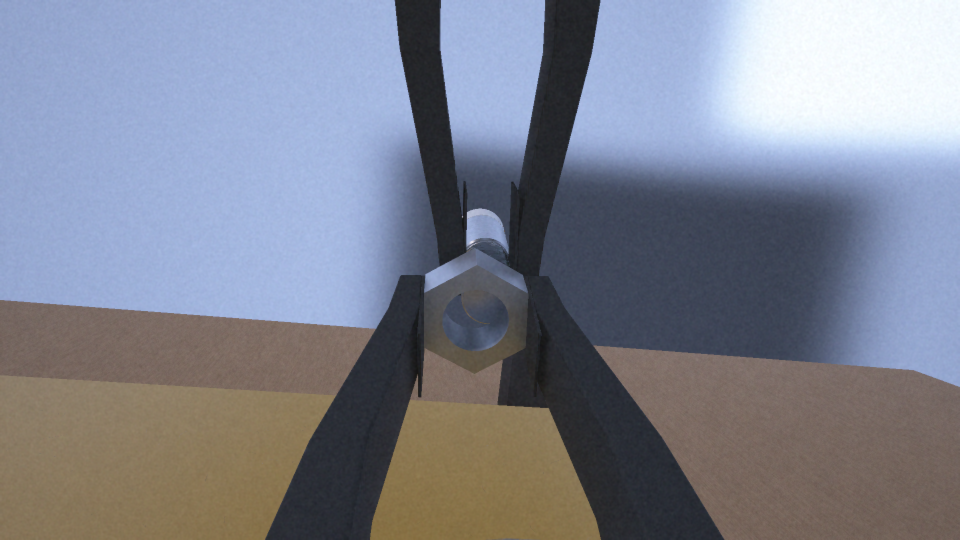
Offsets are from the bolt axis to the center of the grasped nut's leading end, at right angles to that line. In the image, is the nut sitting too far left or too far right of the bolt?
Left
